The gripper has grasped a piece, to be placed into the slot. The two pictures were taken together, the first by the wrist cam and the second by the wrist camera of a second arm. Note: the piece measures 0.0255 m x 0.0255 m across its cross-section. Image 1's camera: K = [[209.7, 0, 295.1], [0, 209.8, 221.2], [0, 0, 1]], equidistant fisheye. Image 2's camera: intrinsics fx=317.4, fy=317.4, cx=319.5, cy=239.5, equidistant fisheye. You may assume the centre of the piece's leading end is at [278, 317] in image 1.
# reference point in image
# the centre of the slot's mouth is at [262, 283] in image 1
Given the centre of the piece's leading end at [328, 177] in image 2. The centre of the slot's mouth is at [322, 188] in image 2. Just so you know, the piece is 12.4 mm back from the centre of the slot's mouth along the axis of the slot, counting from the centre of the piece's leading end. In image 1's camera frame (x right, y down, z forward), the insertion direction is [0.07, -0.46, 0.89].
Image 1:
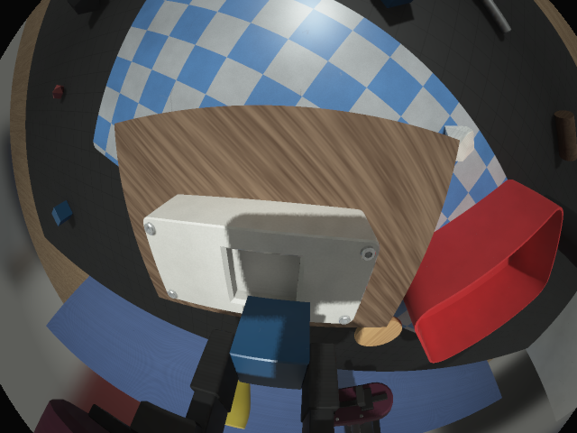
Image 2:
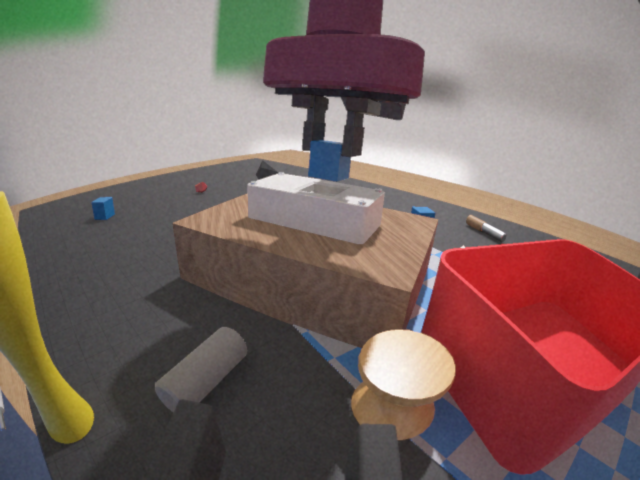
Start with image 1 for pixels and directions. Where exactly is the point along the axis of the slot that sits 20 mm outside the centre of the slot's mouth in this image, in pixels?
[252, 317]
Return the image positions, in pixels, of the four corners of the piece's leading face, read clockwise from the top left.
[249, 295], [308, 302], [302, 335], [252, 329]
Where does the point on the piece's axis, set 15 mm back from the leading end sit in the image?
[273, 345]
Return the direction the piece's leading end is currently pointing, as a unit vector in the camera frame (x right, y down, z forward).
[0.05, -0.41, 0.91]
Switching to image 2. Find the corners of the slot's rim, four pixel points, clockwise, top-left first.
[296, 189], [314, 181], [347, 187], [332, 195]
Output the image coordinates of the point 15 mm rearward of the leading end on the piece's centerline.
[330, 159]
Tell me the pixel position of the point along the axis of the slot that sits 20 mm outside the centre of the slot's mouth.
[323, 165]
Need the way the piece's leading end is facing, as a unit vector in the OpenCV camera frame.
[-0.09, 0.93, 0.36]
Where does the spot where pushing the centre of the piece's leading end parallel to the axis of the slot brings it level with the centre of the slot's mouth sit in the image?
[328, 192]
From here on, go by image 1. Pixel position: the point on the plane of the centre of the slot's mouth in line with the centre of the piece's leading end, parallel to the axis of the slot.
[281, 297]
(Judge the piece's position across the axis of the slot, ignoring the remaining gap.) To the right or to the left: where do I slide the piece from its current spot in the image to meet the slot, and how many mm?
To the left, 10.4 mm
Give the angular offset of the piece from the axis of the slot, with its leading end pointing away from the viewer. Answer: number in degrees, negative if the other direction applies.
3
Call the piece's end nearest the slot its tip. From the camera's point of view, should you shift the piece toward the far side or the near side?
The near side
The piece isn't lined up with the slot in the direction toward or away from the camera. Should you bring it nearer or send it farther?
Nearer
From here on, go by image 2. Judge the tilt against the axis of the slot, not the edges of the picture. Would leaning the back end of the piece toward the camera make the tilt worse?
No
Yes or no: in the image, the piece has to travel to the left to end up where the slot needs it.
Yes
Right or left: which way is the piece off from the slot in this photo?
It's off to the right.
